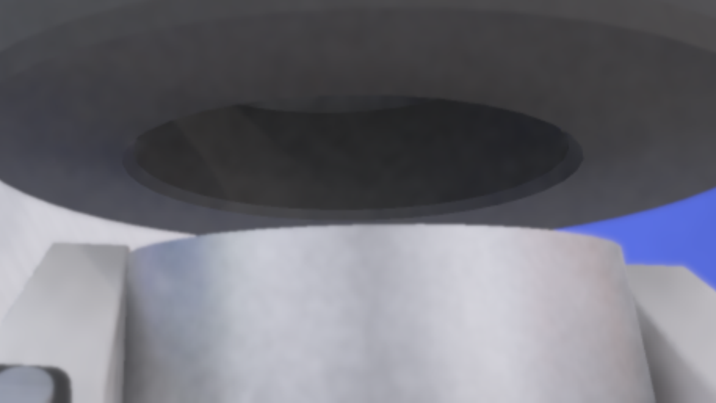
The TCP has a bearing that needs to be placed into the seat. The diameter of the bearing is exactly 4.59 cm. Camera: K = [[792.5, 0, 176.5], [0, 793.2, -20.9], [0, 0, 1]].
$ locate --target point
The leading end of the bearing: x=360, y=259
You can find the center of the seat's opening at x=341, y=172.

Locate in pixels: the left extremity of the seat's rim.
x=138, y=175
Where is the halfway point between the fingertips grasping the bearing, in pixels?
x=358, y=332
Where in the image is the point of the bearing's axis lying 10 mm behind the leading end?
x=370, y=372
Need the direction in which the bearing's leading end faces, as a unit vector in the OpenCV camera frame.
[0.01, -0.90, 0.43]
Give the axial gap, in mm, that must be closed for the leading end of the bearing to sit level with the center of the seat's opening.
10 mm
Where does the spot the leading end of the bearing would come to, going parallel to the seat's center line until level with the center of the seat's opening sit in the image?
x=353, y=158
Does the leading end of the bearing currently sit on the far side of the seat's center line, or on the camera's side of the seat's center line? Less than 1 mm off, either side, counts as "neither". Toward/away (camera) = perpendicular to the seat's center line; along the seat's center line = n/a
Camera's side
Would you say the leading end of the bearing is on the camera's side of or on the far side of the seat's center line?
Camera's side
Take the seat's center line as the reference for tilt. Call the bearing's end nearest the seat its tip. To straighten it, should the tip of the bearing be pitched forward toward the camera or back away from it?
The tip should be pitched back away from the camera.
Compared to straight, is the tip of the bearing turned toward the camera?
Yes
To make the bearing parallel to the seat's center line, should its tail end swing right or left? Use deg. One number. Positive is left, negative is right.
1
